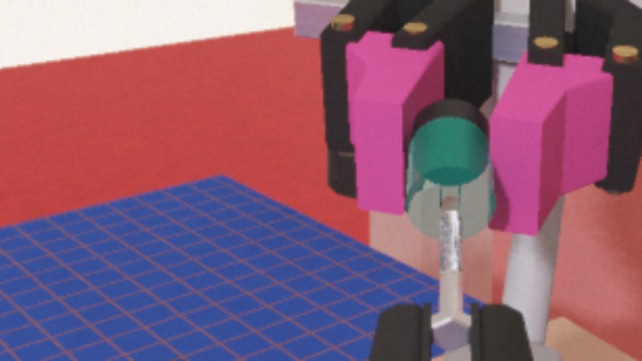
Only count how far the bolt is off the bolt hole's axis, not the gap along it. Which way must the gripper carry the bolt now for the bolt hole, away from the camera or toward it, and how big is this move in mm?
Away from the camera, 15.1 mm.
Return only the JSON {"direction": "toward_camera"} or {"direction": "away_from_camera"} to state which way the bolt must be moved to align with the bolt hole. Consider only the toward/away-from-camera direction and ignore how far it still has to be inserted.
{"direction": "away_from_camera"}
